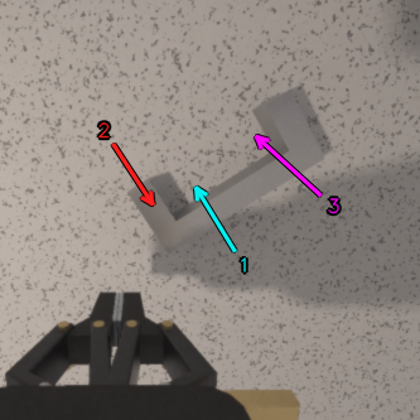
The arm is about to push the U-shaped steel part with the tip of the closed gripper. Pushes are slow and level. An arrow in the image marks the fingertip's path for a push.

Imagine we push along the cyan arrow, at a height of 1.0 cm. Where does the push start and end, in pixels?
From (234, 250) to (196, 188)

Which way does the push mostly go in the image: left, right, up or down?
up

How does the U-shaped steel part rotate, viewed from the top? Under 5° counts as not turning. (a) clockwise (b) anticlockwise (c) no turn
a
